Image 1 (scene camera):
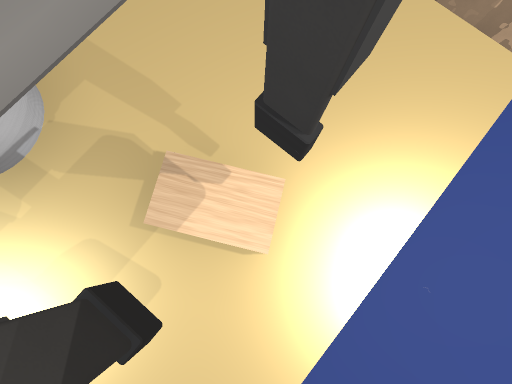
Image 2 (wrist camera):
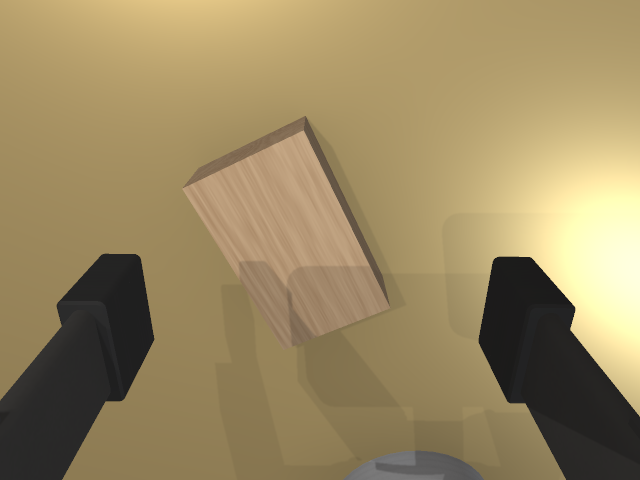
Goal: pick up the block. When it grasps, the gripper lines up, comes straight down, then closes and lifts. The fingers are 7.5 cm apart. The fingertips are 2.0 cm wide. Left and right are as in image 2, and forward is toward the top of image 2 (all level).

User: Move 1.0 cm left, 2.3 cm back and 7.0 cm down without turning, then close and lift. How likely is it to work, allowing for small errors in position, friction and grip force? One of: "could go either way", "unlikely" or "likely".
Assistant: likely
